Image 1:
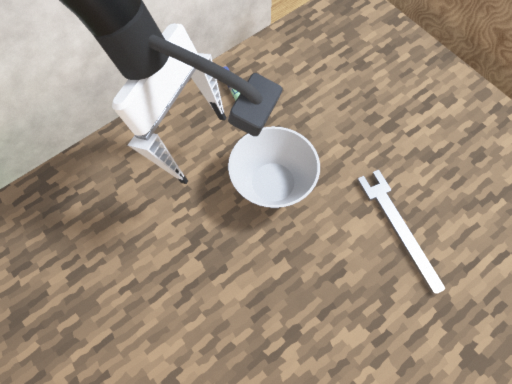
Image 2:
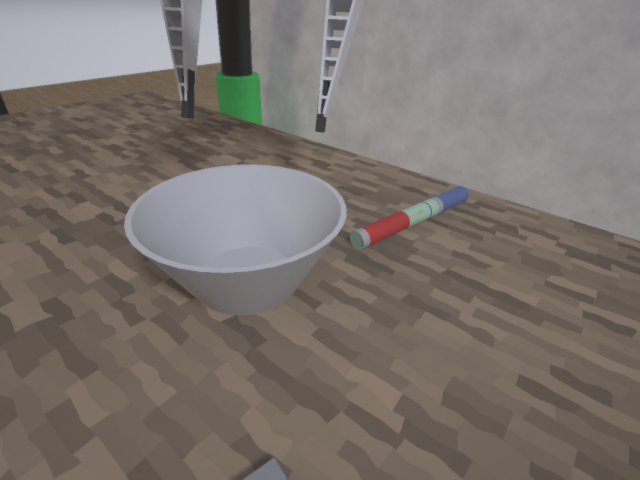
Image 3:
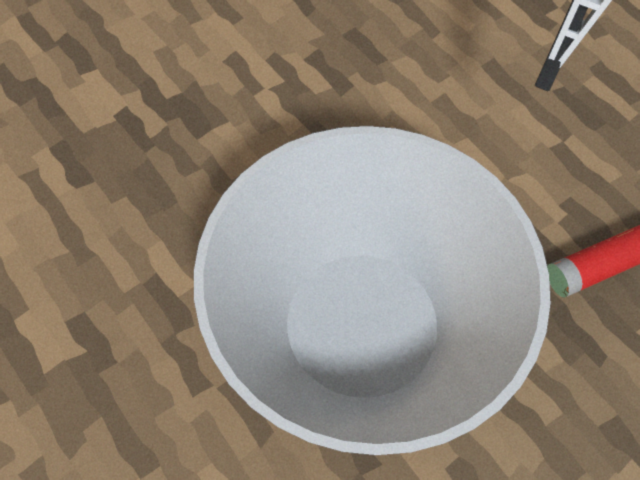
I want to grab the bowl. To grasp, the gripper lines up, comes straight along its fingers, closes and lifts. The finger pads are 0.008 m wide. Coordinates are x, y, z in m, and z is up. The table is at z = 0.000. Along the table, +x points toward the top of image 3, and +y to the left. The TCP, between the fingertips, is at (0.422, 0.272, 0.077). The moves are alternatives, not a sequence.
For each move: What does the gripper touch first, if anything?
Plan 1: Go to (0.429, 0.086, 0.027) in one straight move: Nothing
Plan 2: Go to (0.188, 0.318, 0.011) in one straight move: The bowl
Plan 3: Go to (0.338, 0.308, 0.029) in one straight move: The bowl
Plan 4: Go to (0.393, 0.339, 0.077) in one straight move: Nothing
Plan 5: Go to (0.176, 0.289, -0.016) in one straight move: The bowl
